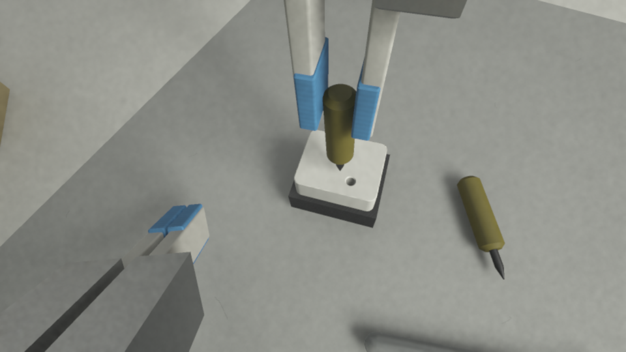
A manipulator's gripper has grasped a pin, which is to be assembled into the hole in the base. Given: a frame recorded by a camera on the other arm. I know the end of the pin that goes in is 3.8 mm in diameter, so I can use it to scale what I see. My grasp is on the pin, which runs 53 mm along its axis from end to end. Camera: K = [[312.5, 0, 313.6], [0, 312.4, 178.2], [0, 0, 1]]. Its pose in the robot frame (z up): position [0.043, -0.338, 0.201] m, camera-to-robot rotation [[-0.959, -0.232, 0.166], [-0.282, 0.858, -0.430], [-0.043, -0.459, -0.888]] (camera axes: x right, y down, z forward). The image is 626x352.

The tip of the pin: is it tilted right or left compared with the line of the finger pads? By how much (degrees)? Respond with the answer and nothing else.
right, 2°
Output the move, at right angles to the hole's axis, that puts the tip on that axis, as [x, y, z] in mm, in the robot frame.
[-6.0, 3.2, 0.0]
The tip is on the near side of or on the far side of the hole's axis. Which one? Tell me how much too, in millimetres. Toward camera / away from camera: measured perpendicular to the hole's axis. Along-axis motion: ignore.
far side, 4.0 mm
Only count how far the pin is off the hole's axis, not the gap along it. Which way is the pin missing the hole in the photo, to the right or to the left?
It's missing it to the left.
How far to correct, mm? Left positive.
-5.4 mm
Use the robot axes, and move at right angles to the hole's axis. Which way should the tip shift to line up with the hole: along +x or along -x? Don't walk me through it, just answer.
-x
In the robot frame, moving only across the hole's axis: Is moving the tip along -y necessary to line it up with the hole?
no
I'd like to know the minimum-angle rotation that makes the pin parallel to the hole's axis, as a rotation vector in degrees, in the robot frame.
[0, -2, 0]
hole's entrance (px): (350, 181)
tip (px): (340, 170)
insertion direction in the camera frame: [0.04, 0.46, 0.89]
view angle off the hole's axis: 27°
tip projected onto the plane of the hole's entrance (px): (339, 172)
